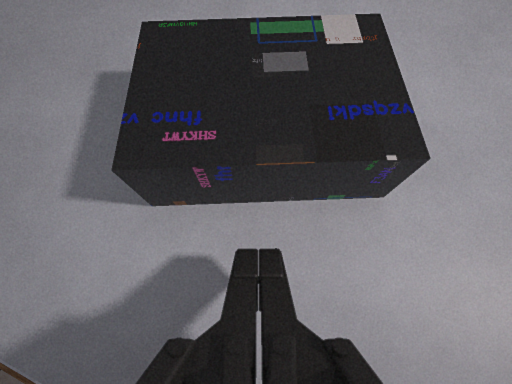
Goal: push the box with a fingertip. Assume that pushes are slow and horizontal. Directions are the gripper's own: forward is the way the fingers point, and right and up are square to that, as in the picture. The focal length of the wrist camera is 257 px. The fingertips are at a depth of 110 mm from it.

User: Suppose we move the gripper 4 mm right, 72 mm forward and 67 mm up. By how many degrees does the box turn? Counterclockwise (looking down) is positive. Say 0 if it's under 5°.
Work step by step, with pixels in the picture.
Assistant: The push goes from [258, 265] to [263, 89].
In the picture, it goes mostly up.
The center of mass is at [264, 110]. Projected to the push's height, it's at [264, 105].
The push's line passes through the center of mass.
Pushing up, through the center of mass, slides it with almost no turn.
Answer: 0

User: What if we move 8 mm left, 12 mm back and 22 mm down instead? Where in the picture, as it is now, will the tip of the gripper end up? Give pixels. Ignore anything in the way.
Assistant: [240, 326]
